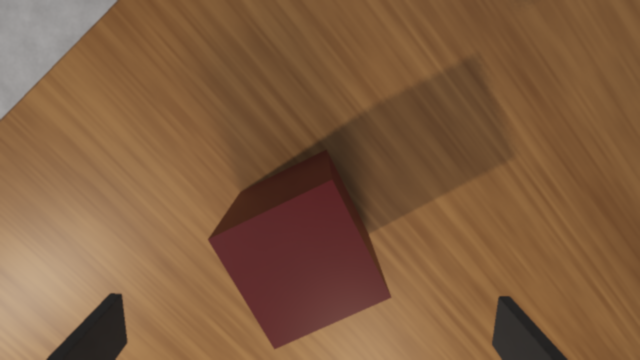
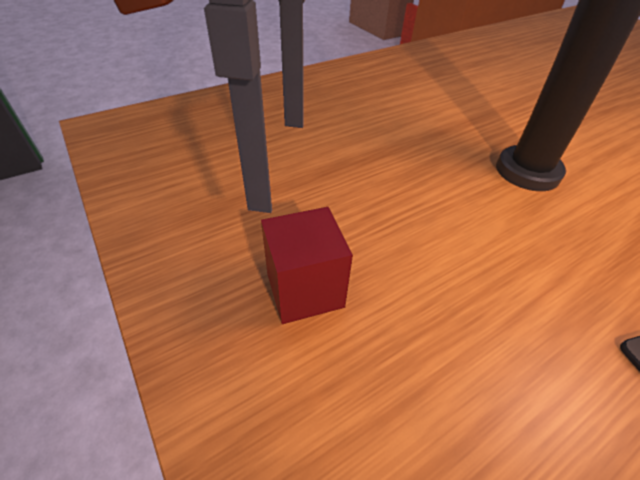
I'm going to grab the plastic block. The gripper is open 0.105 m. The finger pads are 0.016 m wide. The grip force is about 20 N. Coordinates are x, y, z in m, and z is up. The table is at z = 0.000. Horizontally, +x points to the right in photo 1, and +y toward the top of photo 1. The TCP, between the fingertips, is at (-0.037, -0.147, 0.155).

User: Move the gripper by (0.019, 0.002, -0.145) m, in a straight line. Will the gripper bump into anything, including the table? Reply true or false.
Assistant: true
